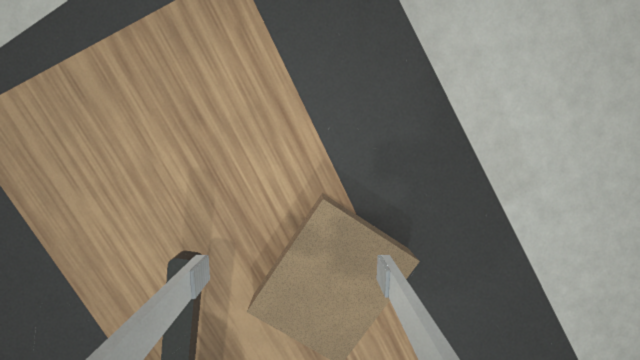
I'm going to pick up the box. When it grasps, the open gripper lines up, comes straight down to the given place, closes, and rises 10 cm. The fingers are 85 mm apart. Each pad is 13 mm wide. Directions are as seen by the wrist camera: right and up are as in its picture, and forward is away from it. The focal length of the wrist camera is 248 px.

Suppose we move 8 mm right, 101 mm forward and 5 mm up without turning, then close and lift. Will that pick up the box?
No.

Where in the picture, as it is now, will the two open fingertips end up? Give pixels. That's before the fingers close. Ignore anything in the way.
(268, 222) and (360, 222)

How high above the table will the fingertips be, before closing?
16 mm
